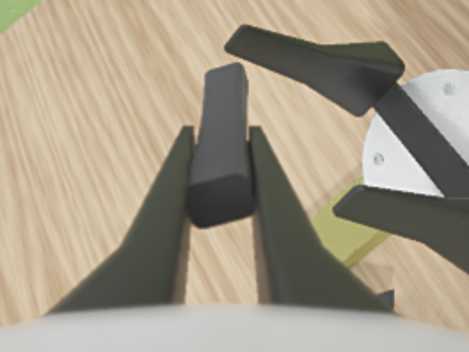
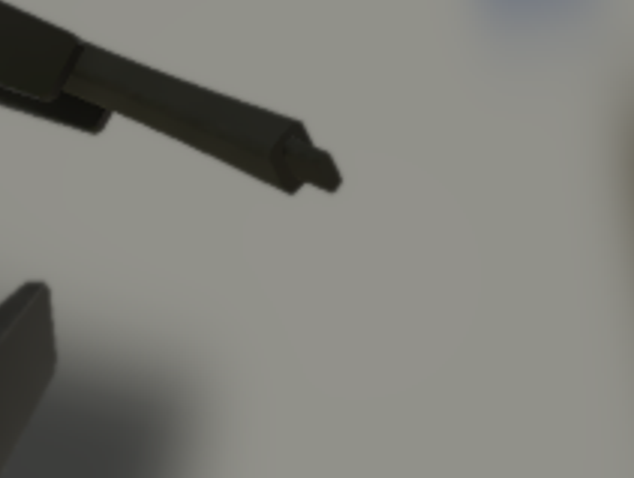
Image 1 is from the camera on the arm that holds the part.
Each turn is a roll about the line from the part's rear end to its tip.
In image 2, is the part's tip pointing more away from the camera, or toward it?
toward

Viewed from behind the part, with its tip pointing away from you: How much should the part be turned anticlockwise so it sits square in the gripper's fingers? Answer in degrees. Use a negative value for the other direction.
-17

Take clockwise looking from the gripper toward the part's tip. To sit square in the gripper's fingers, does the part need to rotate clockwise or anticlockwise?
clockwise

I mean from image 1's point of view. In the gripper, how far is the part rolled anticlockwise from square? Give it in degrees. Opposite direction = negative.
17
